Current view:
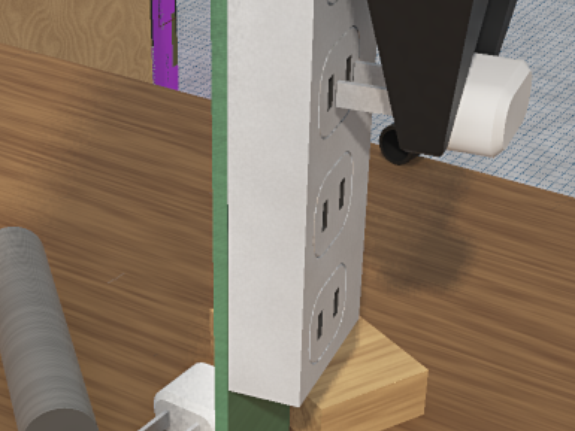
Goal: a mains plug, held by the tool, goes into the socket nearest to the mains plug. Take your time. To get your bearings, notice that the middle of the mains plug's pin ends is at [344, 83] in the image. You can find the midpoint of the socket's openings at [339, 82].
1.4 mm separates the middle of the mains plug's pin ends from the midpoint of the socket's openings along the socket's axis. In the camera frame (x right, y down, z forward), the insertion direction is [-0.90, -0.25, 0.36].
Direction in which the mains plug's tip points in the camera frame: [-0.90, -0.25, 0.36]

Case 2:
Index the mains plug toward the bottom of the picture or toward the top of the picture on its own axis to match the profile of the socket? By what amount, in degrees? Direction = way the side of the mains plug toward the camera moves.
0 degrees
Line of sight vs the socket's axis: 73 degrees

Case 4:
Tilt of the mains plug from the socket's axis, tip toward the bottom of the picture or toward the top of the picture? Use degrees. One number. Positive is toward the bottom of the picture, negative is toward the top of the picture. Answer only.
0

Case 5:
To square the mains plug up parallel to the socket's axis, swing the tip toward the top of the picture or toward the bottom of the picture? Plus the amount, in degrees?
0 degrees

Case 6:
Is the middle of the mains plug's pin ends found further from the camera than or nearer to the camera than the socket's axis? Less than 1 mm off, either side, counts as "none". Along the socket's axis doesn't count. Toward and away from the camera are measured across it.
none
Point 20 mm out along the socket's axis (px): [417, 94]
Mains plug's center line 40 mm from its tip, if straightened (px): [504, 107]
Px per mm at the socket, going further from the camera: 1.2
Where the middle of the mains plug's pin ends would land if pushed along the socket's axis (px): [339, 82]
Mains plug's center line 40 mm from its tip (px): [504, 107]

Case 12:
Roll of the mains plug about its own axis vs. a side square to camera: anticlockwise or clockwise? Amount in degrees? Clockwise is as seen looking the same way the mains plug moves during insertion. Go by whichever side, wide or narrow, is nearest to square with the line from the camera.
Anticlockwise, 25 degrees
